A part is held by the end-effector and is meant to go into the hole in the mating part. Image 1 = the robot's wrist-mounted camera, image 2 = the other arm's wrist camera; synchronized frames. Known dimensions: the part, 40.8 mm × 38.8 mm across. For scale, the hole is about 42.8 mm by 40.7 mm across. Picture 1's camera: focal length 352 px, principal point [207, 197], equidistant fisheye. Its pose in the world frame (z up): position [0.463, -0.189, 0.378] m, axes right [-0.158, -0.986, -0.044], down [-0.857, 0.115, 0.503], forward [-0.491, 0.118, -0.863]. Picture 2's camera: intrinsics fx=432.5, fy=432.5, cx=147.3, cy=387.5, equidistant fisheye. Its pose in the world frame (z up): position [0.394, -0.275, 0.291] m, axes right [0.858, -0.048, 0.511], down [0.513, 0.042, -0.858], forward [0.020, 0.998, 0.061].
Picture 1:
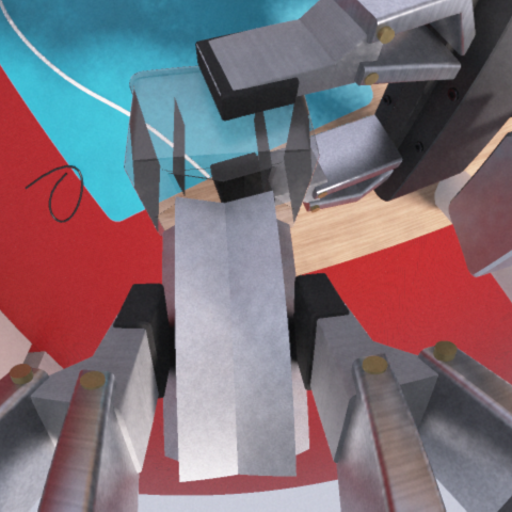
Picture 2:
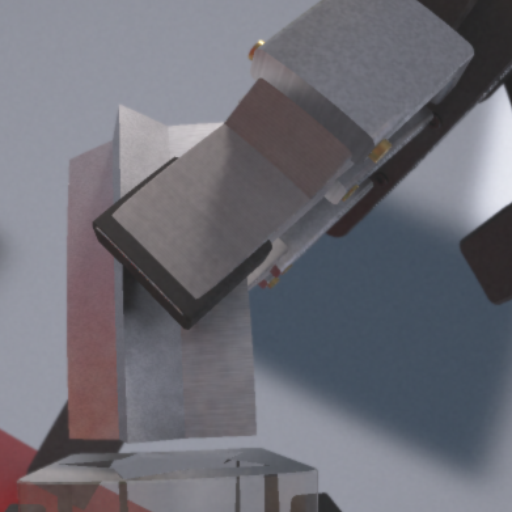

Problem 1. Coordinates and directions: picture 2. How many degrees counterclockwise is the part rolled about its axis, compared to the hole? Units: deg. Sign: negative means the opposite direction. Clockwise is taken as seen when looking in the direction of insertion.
0

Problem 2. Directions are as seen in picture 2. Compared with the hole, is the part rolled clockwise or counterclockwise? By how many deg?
0°
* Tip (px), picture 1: [225, 220]
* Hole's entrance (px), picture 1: [224, 203]
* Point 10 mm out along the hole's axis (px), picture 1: [226, 233]
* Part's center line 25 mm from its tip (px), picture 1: [230, 303]
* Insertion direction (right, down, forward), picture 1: [-0.03, -0.89, 0.46]
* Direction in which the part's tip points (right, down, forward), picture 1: [-0.03, -0.89, 0.46]
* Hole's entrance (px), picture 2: [167, 461]
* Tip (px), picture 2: [166, 435]
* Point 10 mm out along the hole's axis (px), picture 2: [165, 416]
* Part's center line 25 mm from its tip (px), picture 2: [161, 322]
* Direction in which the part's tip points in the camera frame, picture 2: [0.04, 1.00, -0.06]
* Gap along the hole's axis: 0.6 cm
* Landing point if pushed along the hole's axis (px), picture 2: [167, 462]
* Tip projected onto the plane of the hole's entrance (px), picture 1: [224, 203]
